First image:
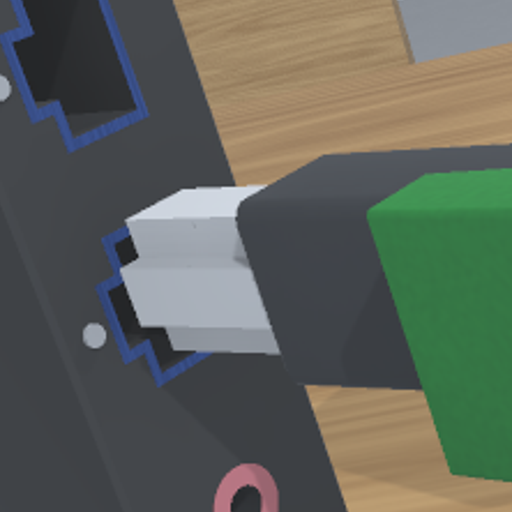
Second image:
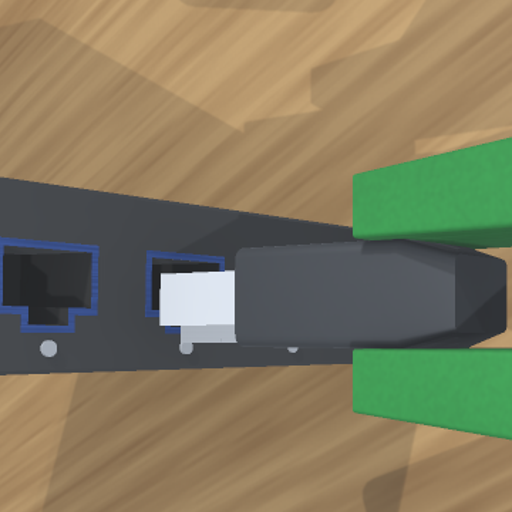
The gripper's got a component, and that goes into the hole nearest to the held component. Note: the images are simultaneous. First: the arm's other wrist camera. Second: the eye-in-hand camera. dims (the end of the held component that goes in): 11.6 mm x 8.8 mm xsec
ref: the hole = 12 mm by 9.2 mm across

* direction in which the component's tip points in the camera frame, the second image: [-0.84, 0.00, 0.54]
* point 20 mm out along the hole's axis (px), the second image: (293, 285)
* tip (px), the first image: (176, 269)
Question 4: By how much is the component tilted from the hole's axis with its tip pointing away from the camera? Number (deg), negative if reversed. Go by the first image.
-1
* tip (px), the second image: (193, 301)
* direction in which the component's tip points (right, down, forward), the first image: [-0.84, -0.02, 0.55]
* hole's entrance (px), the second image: (186, 285)
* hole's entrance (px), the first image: (167, 292)
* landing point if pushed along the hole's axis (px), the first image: (136, 269)
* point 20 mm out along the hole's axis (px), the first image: (335, 295)
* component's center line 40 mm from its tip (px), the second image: (440, 295)
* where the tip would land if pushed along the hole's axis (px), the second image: (168, 301)
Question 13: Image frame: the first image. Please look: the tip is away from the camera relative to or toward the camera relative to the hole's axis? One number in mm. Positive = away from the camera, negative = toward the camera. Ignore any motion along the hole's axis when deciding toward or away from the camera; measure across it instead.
-3.3
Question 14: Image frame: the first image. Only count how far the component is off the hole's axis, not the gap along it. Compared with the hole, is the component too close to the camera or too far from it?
Too close
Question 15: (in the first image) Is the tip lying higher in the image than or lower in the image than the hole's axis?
higher
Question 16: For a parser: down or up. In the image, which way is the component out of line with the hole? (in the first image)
up
